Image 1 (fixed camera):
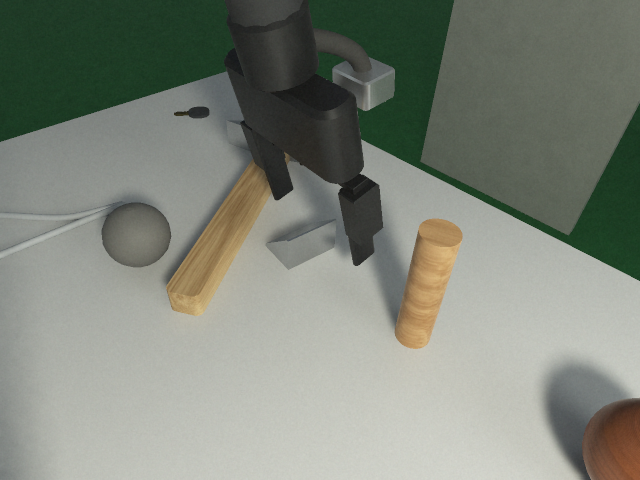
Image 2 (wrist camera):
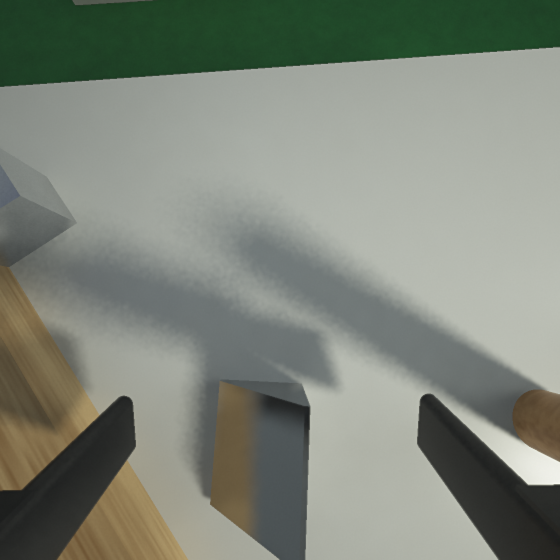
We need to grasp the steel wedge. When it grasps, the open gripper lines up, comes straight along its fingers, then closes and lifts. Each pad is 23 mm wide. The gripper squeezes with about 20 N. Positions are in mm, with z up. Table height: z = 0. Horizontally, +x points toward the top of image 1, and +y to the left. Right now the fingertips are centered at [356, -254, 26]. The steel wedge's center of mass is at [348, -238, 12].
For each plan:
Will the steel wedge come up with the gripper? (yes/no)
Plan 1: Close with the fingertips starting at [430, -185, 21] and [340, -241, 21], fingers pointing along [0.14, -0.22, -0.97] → no
